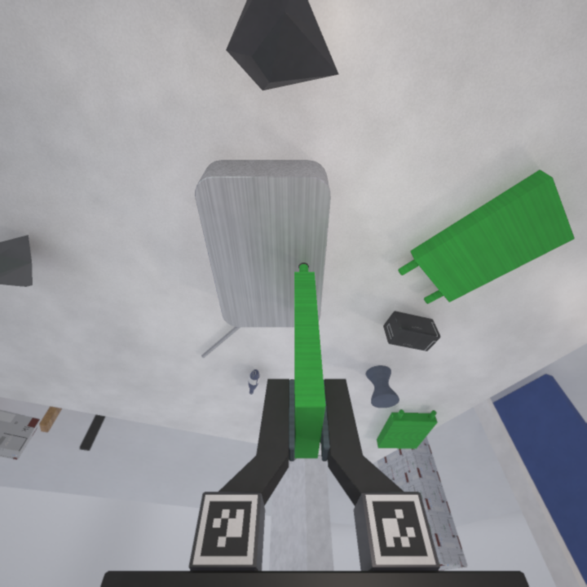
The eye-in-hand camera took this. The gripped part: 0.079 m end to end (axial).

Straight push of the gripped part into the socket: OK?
Yes. It's lined up and straight, so slide it straight in.
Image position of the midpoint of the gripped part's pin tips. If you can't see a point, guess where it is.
(302, 290)
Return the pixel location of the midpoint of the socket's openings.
(302, 289)
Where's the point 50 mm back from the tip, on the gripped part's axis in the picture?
(305, 367)
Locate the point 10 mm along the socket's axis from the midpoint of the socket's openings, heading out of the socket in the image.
(303, 302)
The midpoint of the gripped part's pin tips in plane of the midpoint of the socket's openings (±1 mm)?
Yes
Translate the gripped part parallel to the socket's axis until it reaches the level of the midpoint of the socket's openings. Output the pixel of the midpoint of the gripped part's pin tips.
(302, 289)
